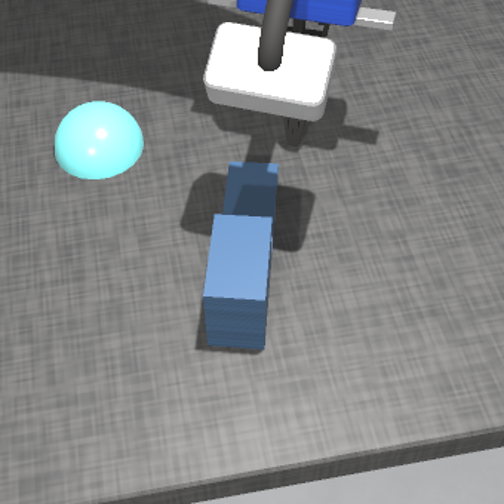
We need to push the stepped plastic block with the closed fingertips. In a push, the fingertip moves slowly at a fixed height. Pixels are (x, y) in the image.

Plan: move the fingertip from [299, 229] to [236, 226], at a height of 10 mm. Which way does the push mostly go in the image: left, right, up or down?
left

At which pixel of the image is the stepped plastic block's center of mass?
[242, 262]

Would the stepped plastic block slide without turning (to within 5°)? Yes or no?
No
